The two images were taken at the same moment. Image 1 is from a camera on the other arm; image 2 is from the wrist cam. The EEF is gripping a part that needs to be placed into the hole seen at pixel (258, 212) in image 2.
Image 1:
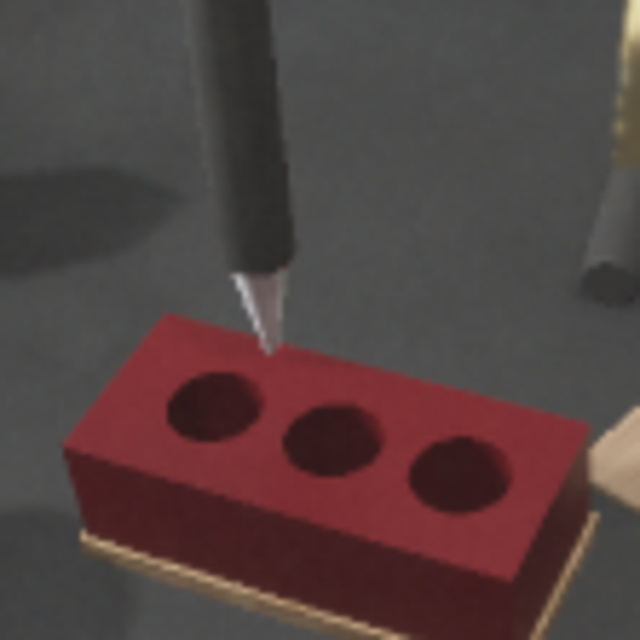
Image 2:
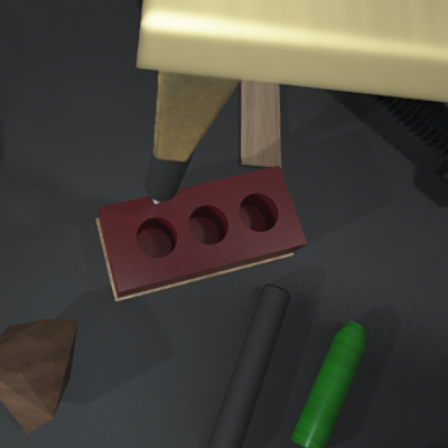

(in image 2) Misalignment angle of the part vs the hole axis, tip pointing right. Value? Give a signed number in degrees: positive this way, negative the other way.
0
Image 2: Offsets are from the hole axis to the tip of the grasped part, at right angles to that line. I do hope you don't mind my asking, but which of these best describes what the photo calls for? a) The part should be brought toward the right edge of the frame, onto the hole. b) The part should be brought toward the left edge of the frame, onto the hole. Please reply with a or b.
a
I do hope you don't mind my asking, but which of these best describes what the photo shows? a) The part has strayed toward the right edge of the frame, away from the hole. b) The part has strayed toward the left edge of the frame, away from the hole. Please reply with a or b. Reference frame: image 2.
b
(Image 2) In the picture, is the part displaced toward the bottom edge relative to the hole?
No
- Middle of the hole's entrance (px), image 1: (460, 474)
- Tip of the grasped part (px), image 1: (272, 350)
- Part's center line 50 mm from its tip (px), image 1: (235, 78)
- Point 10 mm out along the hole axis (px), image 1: (457, 425)
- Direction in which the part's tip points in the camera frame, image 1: [-0.03, 0.72, 0.69]
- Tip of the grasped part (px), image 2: (156, 201)
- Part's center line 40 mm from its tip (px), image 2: (168, 166)
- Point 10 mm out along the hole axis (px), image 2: (265, 205)
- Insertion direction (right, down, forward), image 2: [-0.07, 0.36, 0.93]
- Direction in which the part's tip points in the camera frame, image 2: [-0.07, 0.37, 0.93]
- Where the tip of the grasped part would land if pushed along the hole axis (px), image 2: (156, 202)
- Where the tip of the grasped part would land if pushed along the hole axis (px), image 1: (272, 356)
